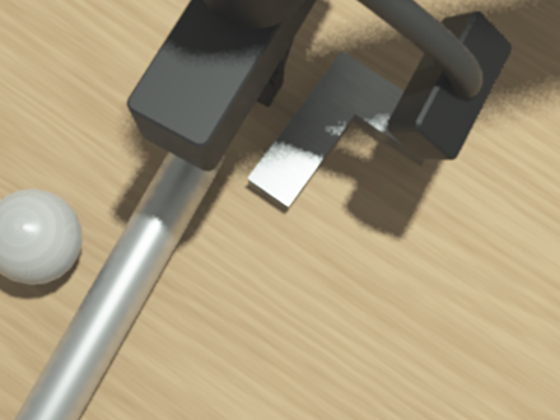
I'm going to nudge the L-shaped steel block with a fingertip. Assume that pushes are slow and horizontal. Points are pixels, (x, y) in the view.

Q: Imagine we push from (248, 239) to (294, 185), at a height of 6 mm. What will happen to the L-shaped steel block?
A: It slides along with almost no turn.
